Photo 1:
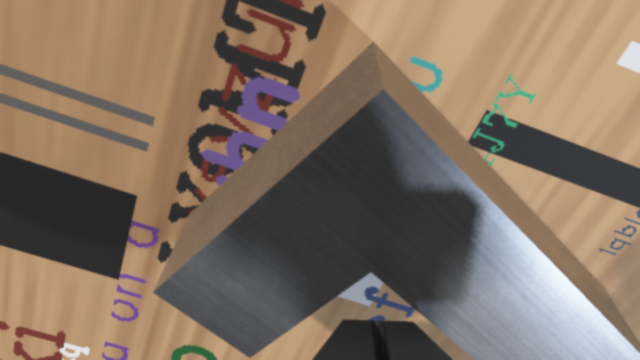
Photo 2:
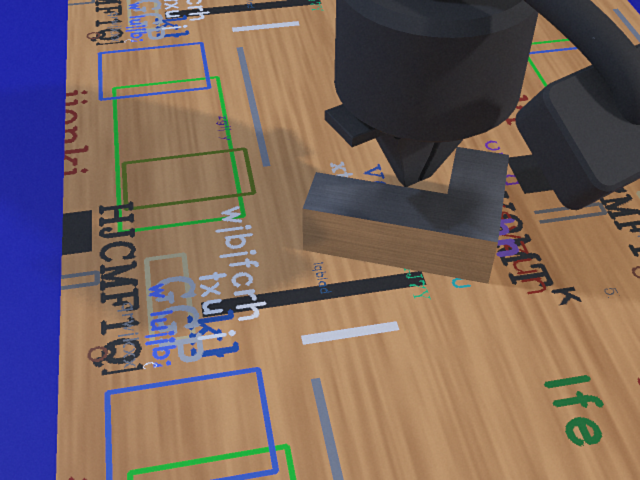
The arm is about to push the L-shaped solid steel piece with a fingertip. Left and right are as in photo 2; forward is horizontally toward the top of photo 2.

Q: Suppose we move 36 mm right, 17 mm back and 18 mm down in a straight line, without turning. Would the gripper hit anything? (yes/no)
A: yes
